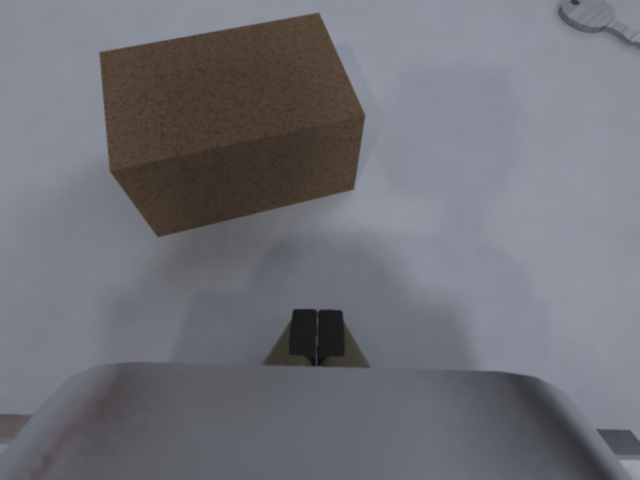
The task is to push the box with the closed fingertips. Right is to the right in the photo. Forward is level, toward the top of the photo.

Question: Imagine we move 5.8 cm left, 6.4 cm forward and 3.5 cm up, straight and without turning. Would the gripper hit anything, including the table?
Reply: Yes.
